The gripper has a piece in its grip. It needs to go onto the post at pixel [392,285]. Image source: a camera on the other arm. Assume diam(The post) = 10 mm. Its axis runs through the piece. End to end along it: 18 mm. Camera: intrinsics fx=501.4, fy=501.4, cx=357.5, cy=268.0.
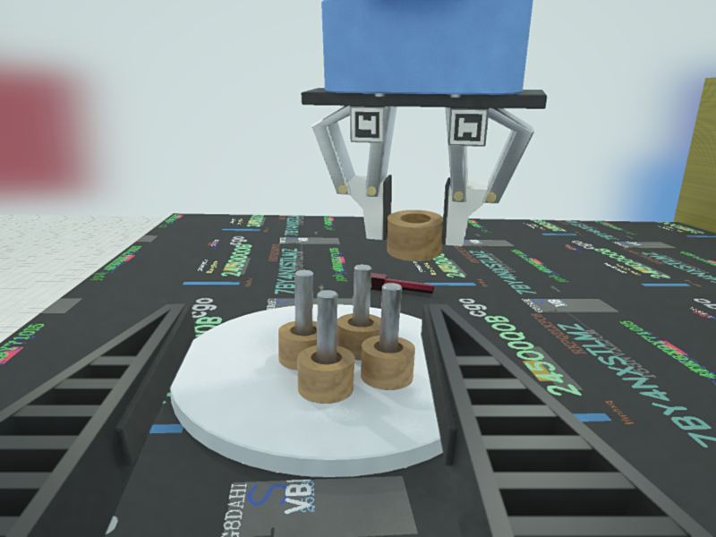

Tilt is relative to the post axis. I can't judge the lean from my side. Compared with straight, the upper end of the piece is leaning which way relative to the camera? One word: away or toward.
toward
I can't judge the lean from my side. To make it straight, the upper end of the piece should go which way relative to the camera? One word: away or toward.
away
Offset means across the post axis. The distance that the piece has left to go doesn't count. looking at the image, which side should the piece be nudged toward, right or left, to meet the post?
left
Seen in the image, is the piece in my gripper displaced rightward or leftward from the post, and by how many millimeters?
Rightward, 10 mm
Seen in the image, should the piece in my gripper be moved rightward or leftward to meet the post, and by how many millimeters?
Leftward, 10 mm
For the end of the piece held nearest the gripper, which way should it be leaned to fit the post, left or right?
right
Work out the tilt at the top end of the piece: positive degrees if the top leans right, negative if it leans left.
-2.1°
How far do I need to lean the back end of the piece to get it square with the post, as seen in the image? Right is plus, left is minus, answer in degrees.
2.1°
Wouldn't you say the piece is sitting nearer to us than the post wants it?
No
